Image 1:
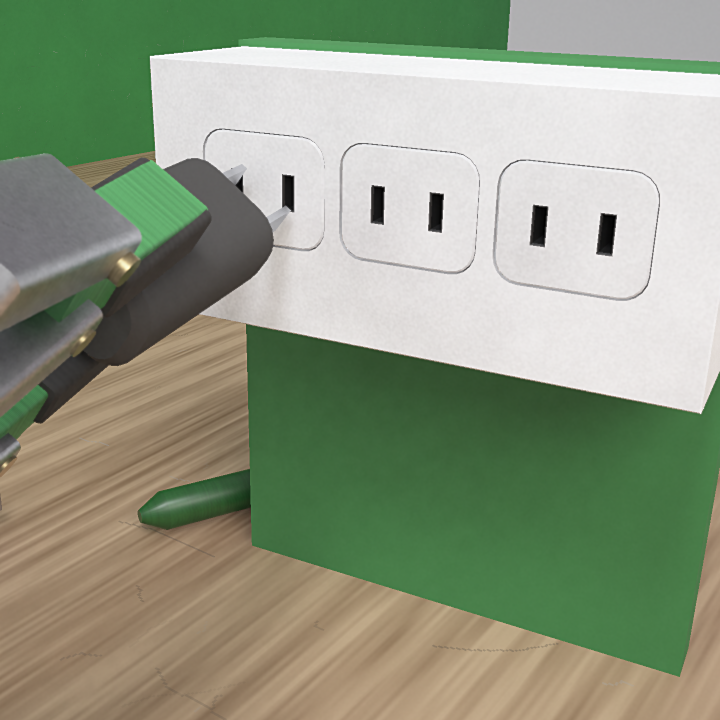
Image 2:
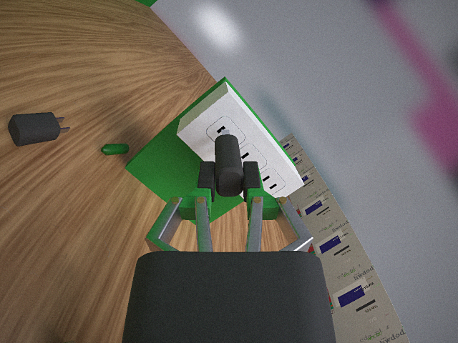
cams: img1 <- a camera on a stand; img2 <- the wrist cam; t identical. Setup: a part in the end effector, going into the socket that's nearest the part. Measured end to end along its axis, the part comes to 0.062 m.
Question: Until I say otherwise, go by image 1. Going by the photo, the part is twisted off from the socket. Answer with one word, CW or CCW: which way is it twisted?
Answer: CW
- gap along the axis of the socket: 1.9 mm
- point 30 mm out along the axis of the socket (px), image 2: [228, 151]
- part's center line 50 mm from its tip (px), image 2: [228, 173]
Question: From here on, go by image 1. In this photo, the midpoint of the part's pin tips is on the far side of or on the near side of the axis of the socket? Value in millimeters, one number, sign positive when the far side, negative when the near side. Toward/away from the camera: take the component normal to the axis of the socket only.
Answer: 0.0
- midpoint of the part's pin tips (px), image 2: [225, 136]
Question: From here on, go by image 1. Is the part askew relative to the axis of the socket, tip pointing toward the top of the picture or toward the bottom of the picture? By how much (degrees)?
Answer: up, 5°
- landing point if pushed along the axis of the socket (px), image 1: [264, 195]
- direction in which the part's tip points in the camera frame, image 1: [0.40, -0.40, 0.83]
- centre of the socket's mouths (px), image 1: [262, 190]
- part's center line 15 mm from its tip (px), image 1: [223, 216]
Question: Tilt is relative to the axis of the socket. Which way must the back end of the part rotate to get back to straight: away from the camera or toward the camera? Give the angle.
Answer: Away from the camera, 2°
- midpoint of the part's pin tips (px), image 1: [259, 197]
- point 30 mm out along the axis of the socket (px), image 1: [177, 218]
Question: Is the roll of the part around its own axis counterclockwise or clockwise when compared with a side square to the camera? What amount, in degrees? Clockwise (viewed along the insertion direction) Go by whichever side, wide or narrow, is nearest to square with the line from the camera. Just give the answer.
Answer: counterclockwise, 21°
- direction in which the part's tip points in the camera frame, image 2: [-0.06, -0.62, 0.78]
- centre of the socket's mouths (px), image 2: [225, 134]
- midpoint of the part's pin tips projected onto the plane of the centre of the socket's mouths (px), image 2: [225, 135]
